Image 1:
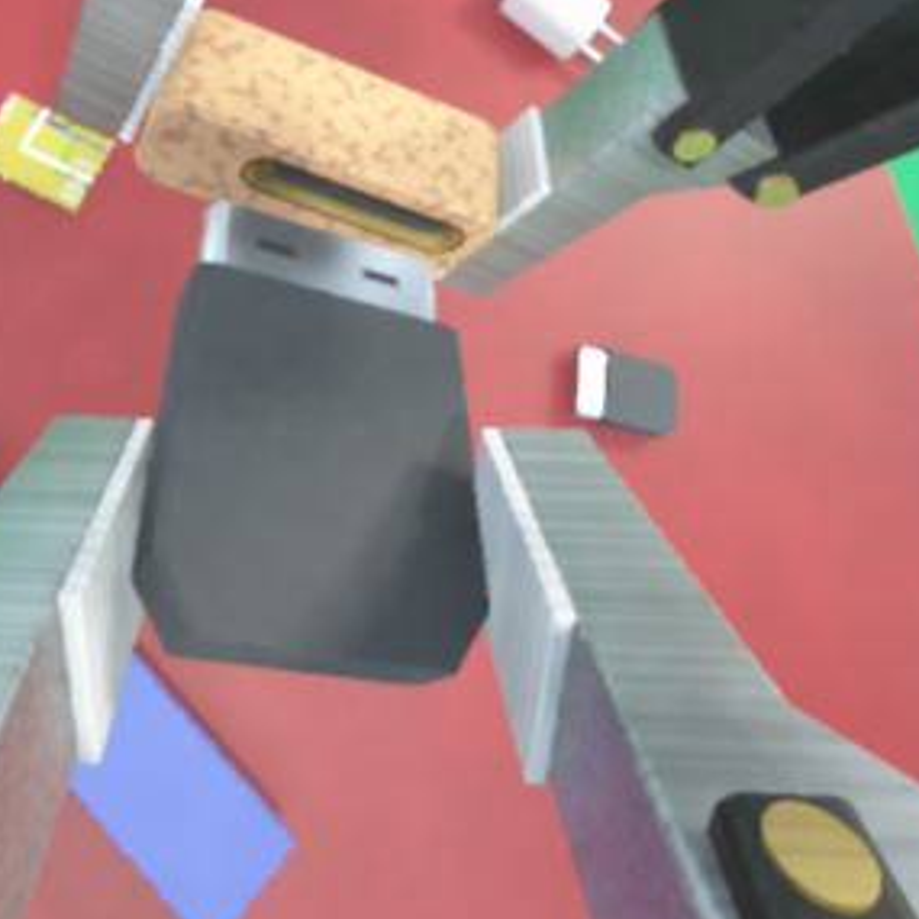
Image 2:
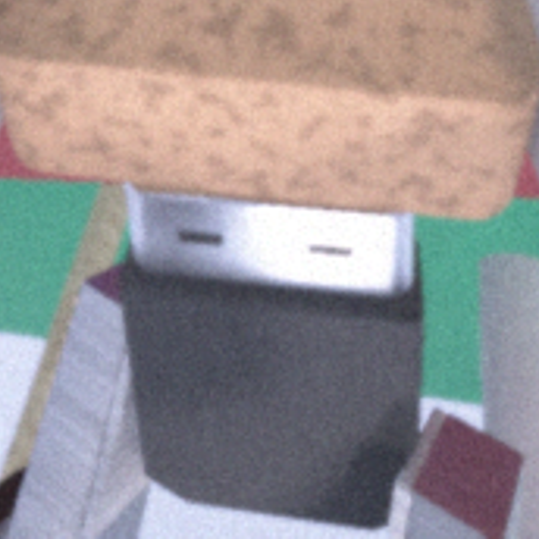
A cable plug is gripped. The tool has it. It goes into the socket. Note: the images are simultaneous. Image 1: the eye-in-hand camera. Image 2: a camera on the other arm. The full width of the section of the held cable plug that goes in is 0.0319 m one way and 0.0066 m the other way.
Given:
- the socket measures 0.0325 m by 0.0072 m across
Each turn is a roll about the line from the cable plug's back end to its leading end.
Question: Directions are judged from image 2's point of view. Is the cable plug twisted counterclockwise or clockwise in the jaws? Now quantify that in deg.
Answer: counterclockwise, 23°
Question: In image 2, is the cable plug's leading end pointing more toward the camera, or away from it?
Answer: toward
